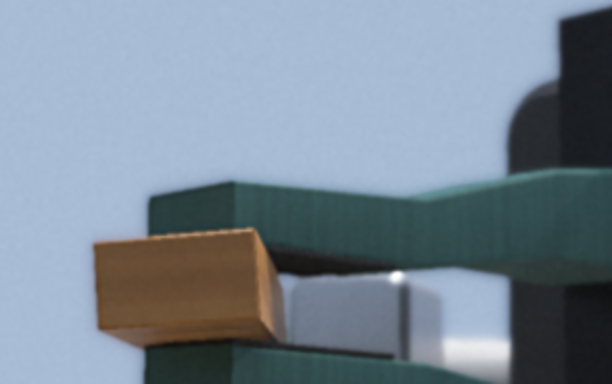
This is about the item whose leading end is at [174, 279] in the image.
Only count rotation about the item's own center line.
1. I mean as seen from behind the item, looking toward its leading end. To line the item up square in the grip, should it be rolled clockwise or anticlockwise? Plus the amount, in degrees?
5° anticlockwise
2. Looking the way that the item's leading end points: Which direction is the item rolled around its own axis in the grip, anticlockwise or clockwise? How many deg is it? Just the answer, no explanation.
5° clockwise
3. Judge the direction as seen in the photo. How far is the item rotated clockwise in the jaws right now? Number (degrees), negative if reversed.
-5
